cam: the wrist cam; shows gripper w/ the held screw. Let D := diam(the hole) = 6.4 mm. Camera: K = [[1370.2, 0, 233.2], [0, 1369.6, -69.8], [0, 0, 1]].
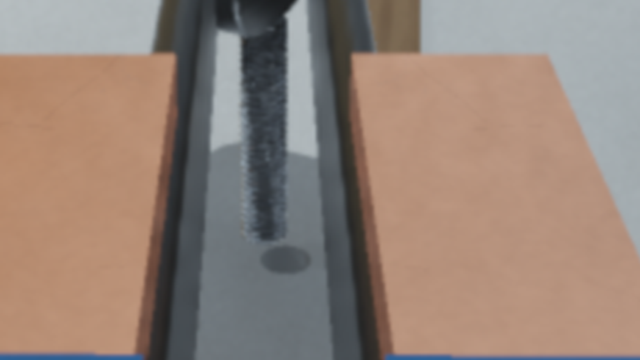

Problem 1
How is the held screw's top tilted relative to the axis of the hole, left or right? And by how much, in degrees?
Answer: 0°
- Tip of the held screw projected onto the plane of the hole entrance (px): (264, 256)
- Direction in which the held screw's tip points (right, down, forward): [0.01, 0.94, 0.35]
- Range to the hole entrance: 17.9 cm
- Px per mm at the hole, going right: 7.9
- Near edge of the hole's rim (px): (285, 274)
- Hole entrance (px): (285, 259)
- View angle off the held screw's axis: 57°
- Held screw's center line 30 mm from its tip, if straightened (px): (263, 16)
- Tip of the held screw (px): (264, 233)
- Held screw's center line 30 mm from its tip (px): (263, 16)
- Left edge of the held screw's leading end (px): (241, 232)
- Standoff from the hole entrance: 3.5 mm
